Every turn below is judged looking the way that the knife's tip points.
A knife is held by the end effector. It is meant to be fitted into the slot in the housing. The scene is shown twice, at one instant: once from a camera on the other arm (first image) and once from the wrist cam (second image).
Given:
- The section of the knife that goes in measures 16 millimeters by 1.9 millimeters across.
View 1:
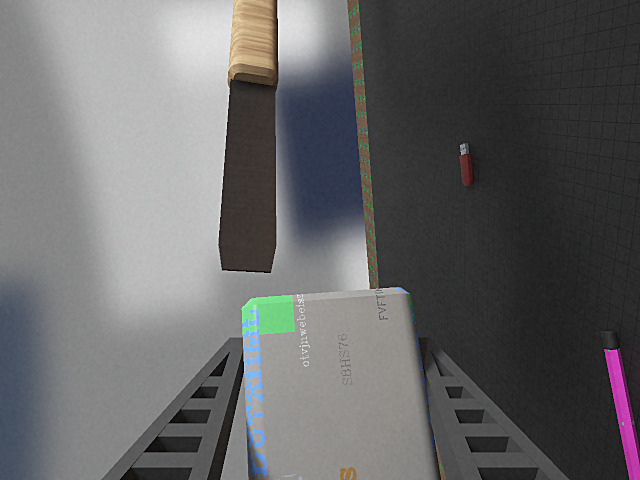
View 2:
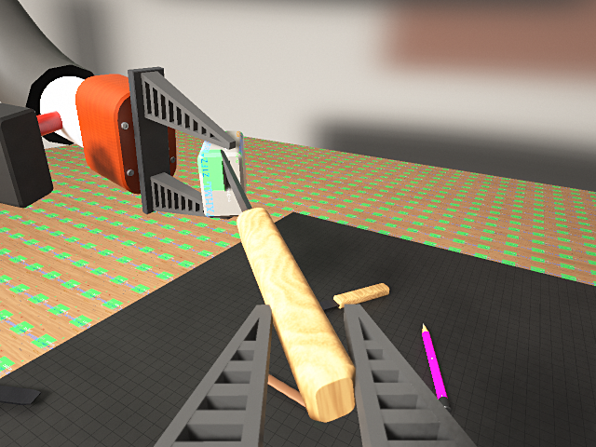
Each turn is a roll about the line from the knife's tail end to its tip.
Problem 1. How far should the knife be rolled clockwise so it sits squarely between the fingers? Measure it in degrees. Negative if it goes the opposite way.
8

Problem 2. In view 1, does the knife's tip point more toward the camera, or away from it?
Toward
